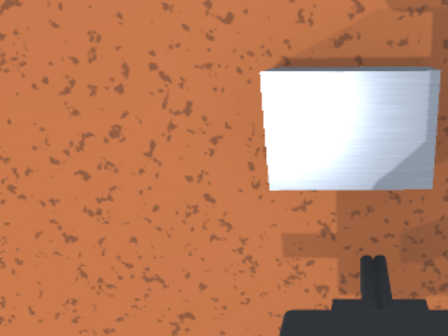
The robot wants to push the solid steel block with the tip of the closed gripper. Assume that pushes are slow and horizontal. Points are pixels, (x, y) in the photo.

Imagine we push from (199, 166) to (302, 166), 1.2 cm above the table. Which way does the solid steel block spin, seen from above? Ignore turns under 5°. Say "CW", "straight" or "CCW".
CCW

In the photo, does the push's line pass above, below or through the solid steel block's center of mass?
Below it

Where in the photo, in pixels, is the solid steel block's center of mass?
(350, 126)

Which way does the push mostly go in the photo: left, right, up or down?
right
